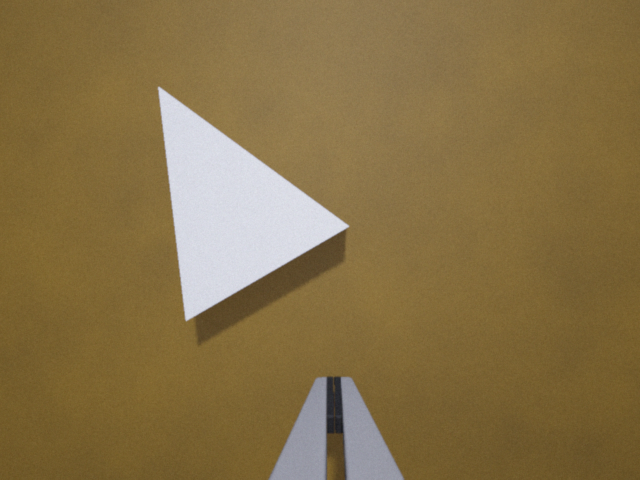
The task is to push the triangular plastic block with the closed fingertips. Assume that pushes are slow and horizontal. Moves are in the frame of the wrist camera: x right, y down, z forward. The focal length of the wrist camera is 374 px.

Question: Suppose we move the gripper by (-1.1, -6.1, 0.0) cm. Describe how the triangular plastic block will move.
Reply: It slides, and turns counterclockwise by about 35° (seen from above).

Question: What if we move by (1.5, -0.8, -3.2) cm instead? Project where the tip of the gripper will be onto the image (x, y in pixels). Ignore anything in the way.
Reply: (406, 404)

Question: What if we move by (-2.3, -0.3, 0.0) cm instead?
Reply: (257, 372)
